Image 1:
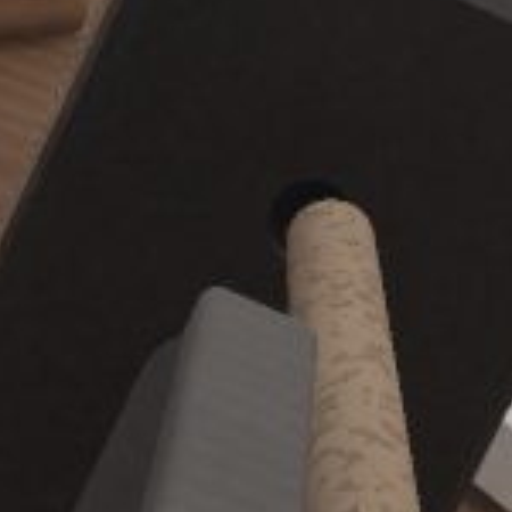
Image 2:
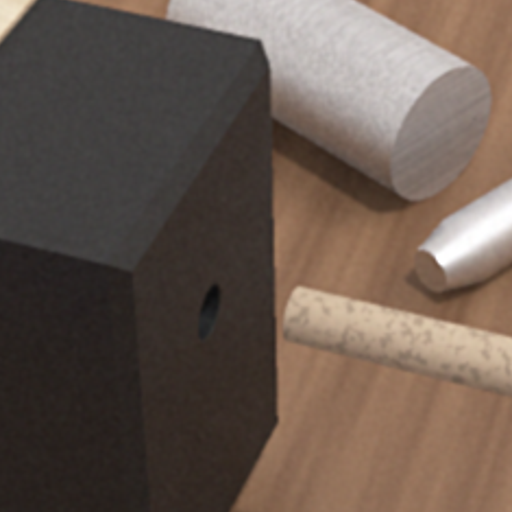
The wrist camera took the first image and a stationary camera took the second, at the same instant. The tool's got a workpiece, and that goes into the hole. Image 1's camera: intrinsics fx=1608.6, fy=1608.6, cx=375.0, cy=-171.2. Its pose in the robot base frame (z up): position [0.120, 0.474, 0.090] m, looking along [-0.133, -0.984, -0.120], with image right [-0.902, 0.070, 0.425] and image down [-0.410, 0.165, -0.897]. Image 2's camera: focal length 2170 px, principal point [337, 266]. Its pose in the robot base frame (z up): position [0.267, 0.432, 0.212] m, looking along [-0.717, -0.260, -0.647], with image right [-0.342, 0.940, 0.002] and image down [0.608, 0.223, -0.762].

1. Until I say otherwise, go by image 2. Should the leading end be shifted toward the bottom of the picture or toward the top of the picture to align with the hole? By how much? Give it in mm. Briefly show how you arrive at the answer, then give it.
Leading end at [292, 314], hole at [209, 312]
Gap along the axis ≈ 10.5 mm
Pushed straight in, it lands at [207, 293]
Its miss has a component of 18.4 px toward the top of the picture
Scale that way ≈ 8.71 px/mm
Offset = 18.4 / 8.71 = 2.1 mm
So: 2.1 mm down
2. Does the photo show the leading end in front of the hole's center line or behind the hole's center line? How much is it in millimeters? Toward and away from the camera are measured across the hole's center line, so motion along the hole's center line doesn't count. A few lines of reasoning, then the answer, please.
Image 2: leading end at [292, 314], hole at [209, 312]
Image 1: leading end at [330, 241], hole at [310, 222]
Let g be the gap along the axis, d the offset away from image 2's camera, and s the offset downward in image 2
s ≈ -2.1 mm
In image 2 it looks 9.2 mm out along the axis: 0.95 g + 0.31 d = 9.2
In image 1 it looks 1.5 mm out along the axis: 0.39 g + 0.88 d + 0.27 s = 1.5
Solving: g = 10.4 mm, d = -2.3 mm
So: 2.3 mm in front
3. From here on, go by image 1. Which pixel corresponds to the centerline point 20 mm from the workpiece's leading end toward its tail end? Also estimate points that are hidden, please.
[344, 380]
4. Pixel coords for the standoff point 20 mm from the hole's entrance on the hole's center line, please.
[319, 343]
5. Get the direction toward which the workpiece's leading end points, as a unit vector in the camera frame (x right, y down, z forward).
[-0.07, -0.16, 0.98]
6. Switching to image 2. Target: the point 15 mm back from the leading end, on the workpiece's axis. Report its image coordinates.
[418, 344]
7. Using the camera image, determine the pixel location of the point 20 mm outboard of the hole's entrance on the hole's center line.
[372, 352]
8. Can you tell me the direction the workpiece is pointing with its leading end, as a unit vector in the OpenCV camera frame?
[-0.94, -0.22, 0.26]
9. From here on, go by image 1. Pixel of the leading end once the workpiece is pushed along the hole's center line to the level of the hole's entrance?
[324, 186]
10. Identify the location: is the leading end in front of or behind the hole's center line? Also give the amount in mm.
2.9 mm in front
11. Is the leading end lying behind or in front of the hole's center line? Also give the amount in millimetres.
2.9 mm in front
